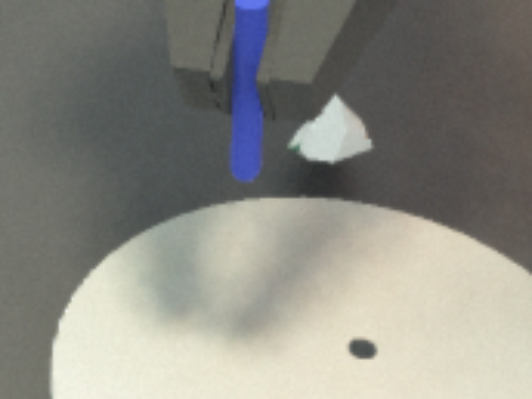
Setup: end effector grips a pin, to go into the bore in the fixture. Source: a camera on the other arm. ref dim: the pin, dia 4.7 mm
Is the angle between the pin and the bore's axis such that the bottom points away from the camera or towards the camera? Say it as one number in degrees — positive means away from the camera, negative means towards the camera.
-1

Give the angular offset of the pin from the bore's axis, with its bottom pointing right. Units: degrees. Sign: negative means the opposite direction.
6
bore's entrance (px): [362, 348]
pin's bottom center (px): [245, 178]
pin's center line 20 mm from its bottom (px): [249, 67]
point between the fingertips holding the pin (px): [243, 100]

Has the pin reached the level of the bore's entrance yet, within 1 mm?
no
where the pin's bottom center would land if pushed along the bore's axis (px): [221, 318]
